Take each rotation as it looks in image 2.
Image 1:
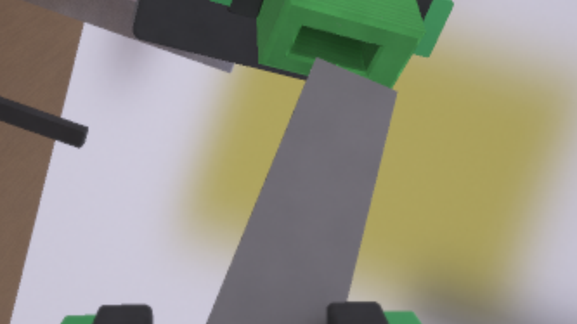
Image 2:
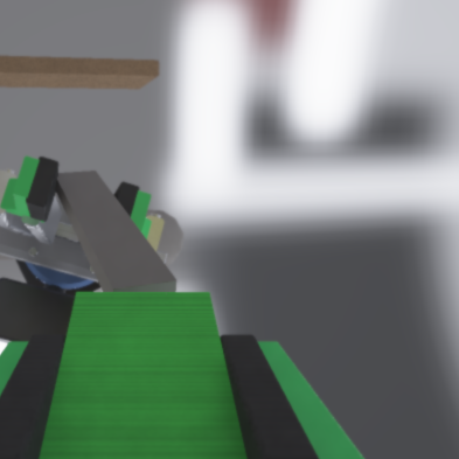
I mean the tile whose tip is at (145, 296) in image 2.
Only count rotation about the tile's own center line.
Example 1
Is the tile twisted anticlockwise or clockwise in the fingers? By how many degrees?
anticlockwise, 17 degrees
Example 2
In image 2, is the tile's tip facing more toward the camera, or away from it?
toward
